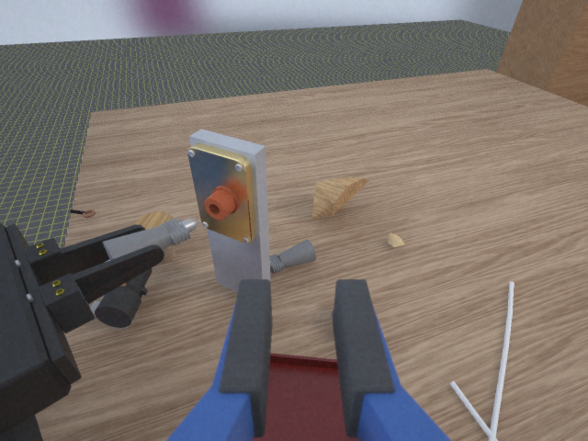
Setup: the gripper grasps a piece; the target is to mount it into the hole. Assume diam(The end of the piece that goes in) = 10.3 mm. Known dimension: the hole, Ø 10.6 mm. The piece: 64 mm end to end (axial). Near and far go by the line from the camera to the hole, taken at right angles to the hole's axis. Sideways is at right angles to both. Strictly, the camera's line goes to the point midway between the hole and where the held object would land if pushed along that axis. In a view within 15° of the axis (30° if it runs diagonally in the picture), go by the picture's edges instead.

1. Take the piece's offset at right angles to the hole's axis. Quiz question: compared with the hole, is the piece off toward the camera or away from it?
Away from it
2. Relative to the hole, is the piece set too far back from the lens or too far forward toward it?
Too far back from the lens, 12.5 mm.
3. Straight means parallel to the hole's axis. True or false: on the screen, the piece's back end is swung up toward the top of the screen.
True
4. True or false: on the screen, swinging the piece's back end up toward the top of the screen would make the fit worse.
True
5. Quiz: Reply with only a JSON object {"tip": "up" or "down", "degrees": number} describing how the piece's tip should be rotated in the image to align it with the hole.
{"tip": "up", "degrees": 16}
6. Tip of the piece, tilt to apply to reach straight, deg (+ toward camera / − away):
-15°
